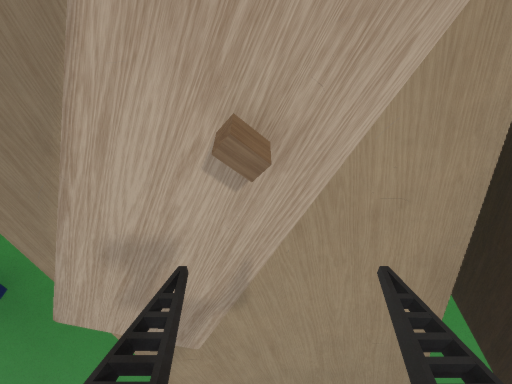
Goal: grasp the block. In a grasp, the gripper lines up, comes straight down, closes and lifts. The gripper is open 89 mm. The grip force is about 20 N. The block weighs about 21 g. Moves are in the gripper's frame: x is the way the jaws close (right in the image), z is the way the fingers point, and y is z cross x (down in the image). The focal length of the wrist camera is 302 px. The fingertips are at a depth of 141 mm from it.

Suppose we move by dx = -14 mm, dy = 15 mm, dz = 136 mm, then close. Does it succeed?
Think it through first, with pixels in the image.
Open fingertips: (203, 145) and (308, 145)
Their height above the table: 11 mm
Way in: clear.
The fingers overlap it by 24 mm from their tips.
Width at the pads: 34 mm
Once gripped, the pads press on it about 5° from head-on.
Weight: about 21 g
Center of mass: (242, 147), 3 mm horizontally from the middle of where it's gripped
The pads can hold that.
Answer: Yes.
